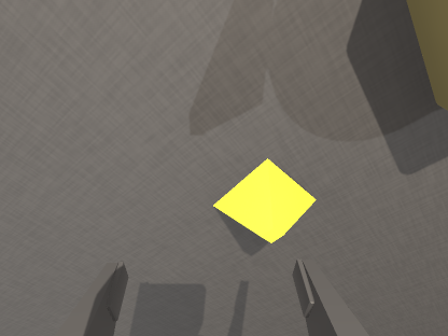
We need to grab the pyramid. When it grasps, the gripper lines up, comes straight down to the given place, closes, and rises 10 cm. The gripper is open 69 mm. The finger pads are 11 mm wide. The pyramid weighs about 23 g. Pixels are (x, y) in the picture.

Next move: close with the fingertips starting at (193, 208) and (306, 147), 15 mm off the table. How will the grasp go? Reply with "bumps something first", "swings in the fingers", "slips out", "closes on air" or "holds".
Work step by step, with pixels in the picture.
Way in: clear.
Between the pads: nothing. They close 12 mm to the side of it.
Answer: closes on air
